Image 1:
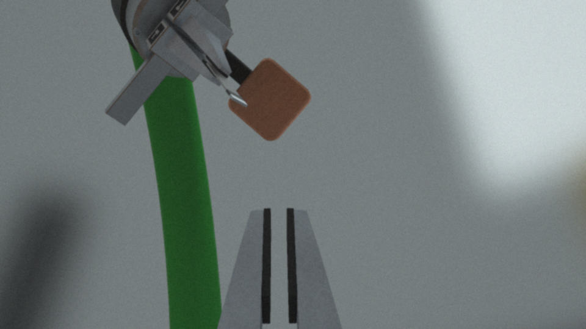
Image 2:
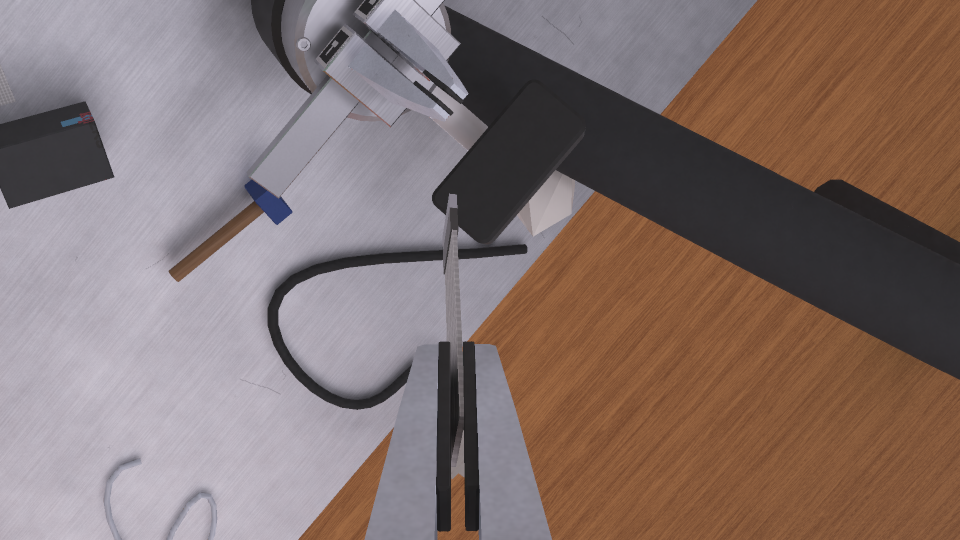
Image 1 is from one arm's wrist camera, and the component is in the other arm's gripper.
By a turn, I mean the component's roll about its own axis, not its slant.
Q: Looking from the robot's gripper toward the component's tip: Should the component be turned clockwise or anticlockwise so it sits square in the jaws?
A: Anticlockwise
